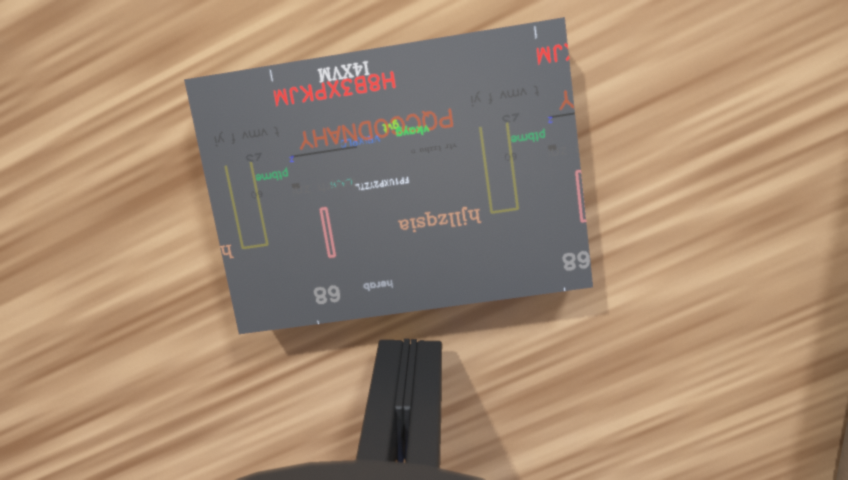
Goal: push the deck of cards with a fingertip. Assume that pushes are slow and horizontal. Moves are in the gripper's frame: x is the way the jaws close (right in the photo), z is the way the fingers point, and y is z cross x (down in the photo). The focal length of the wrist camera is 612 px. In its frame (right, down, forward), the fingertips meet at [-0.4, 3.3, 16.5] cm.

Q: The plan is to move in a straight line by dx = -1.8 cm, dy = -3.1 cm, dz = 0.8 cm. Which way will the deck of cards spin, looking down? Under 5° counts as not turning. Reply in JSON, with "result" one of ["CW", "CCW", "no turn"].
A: {"result": "CW"}

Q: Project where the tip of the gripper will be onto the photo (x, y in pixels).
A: [342, 247]

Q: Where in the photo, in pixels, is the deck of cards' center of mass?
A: [395, 181]
